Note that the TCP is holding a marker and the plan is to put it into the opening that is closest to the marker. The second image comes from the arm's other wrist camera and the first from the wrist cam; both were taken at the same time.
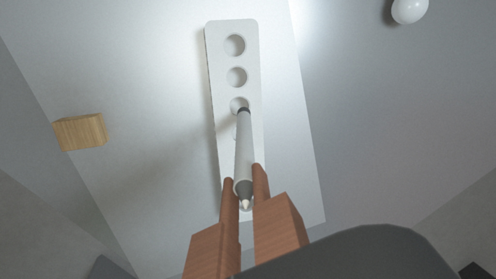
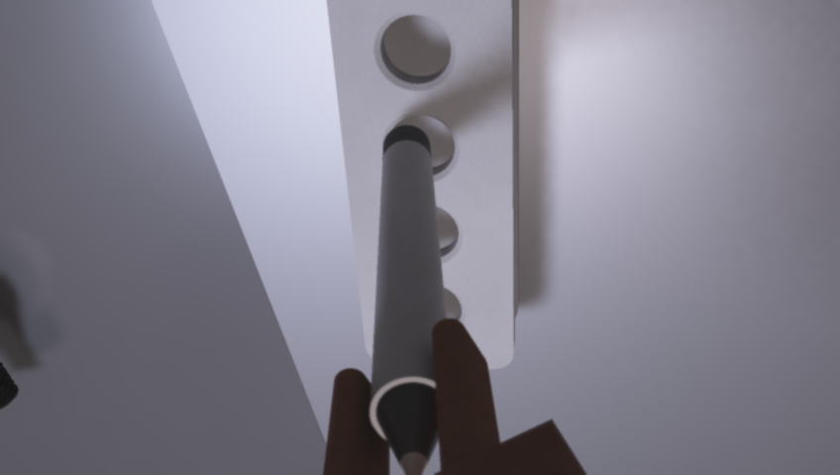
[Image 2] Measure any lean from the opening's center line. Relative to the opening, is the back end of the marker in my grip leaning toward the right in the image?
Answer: Yes
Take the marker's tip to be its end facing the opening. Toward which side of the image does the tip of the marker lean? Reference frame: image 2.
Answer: Left
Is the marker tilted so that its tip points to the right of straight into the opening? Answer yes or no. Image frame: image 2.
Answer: no
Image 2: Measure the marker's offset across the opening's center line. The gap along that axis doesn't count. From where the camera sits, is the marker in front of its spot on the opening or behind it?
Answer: in front
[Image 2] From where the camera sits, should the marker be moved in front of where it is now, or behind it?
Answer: behind
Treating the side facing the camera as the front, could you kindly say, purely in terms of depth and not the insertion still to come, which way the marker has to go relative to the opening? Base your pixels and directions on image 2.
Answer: Toward the back
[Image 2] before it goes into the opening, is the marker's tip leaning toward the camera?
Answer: no
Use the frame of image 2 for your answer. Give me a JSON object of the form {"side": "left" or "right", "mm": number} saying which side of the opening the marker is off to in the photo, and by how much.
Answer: {"side": "left", "mm": 3.8}
